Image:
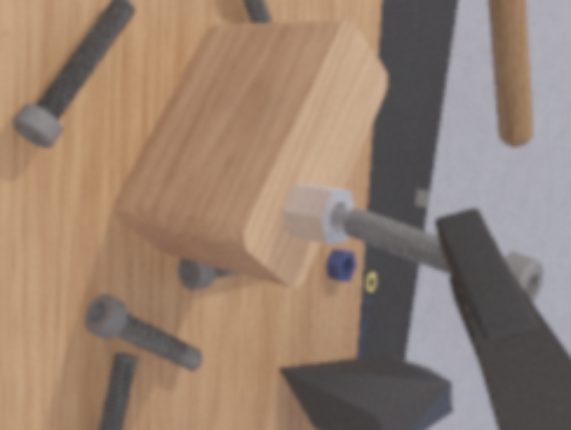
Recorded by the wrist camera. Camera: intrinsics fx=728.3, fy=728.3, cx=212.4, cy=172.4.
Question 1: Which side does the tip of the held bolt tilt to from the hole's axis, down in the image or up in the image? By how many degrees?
Up, 9°
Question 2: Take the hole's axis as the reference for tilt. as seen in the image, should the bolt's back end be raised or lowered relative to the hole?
it should be raised.
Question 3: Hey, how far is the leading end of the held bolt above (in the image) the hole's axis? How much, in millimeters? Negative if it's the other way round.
-0.6
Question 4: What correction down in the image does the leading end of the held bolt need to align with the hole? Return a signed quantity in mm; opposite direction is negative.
-0.6
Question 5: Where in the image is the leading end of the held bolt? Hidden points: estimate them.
(351, 221)
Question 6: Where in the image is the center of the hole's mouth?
(339, 216)
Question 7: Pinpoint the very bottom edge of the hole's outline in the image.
(336, 232)
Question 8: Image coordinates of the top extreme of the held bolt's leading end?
(355, 207)
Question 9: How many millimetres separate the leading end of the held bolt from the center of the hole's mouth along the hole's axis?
3.5 mm
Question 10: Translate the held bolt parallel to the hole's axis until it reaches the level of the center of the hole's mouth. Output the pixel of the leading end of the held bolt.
(340, 219)
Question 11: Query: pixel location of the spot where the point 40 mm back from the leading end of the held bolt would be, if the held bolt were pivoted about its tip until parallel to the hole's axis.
(502, 249)
